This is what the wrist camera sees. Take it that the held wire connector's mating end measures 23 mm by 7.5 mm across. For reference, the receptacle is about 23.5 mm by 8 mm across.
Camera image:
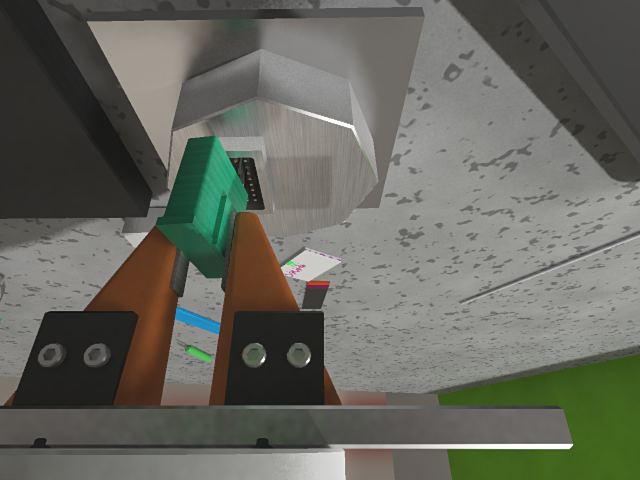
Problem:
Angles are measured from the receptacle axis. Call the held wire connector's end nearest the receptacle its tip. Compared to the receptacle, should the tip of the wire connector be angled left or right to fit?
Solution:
Left.
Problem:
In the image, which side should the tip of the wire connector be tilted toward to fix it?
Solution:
Left
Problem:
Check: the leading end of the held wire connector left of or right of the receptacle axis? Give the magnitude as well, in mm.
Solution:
left, 7.0 mm
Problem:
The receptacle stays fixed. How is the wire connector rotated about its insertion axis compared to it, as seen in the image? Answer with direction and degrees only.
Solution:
counterclockwise 9.7 degrees
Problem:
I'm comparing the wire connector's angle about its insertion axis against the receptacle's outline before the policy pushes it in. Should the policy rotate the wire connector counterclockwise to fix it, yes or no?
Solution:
No.
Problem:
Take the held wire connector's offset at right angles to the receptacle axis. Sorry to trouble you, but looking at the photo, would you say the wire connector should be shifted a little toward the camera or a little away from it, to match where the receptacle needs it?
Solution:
away
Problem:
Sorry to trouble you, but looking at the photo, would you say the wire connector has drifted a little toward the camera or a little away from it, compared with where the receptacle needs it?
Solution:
toward
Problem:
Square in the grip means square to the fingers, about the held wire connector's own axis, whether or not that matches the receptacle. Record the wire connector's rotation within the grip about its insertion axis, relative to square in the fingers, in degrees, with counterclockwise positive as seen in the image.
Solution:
+9.7°
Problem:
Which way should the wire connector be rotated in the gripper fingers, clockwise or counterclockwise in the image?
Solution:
Clockwise
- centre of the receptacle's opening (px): (245, 186)
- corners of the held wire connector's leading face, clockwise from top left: (187, 137), (216, 134), (249, 195), (224, 197)
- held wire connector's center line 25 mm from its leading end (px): (201, 252)
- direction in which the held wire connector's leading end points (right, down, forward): [0.04, -0.85, 0.52]
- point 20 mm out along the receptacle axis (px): (240, 249)
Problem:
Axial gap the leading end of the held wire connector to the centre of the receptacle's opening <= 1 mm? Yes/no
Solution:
yes
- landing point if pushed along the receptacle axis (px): (221, 166)
